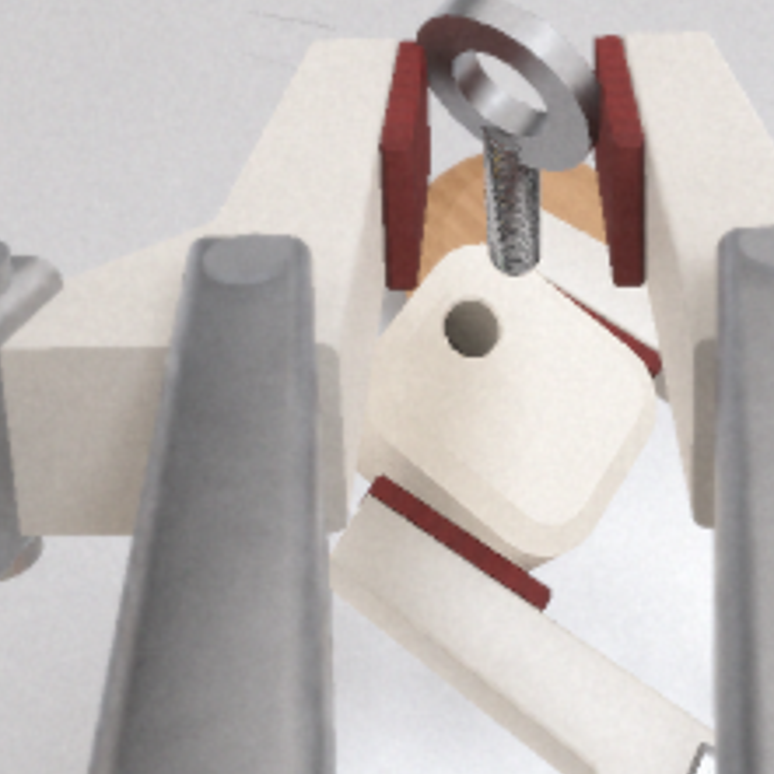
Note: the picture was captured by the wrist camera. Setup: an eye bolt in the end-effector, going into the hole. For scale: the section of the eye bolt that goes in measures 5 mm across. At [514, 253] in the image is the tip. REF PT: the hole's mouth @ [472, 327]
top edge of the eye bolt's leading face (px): [514, 230]
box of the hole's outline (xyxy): [445, 299, 500, 356]
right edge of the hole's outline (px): [500, 329]
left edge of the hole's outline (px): [445, 325]
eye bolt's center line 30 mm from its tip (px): [509, 51]
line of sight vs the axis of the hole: 21°
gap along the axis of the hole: 20.3 mm
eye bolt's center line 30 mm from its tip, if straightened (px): [624, 126]
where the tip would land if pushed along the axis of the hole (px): [460, 315]
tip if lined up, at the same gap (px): [528, 266]
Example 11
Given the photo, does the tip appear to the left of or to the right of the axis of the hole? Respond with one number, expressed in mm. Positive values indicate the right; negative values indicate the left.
-1.3
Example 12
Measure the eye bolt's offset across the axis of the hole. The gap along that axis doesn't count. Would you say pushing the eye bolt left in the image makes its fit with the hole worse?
Yes
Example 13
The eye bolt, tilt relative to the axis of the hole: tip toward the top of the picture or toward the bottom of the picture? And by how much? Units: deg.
down, 12°
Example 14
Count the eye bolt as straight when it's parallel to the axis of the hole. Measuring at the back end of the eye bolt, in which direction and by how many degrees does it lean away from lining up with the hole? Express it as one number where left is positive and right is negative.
+16°
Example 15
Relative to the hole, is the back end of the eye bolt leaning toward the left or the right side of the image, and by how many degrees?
Toward the left side, 16 degrees
